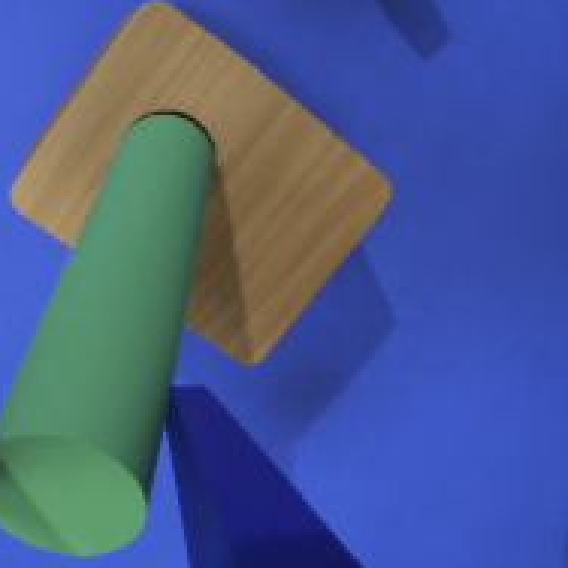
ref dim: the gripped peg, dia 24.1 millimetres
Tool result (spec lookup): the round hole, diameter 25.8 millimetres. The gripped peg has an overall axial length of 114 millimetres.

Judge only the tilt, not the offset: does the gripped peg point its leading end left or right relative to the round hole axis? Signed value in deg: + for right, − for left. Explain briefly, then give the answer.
Leading end at [165, 158]
50 mm back along its center line: [134, 258]
If it were straight, that would be at [196, 194]
The difference has a component of 57.5 px left
At about 5.15 px/mm, that's 57.5 / 5.15 = 11.2 mm
Its rear end leans asin(11.2 / 50) = 13° that way, so its leading end points right
Answer: 13
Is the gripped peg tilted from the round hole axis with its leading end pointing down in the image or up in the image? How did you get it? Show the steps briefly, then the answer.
Leading end at [165, 158]
50 mm back along its center line: [134, 258]
If it were straight, that would be at [196, 194]
The difference has a component of 68.4 px down in the image
At about 5.03 px/mm, that's 68.4 / 5.03 = 13.6 mm
Its rear end leans asin(13.6 / 50) = 16° that way, so its leading end points up in the image
Answer: up
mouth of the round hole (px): [167, 158]
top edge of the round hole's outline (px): [168, 109]
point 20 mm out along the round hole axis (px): [177, 170]
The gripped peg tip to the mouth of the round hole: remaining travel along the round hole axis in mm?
Unclear when looking along the axis: about 1 to 22 mm. A look from the side would help.
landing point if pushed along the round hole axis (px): [163, 156]
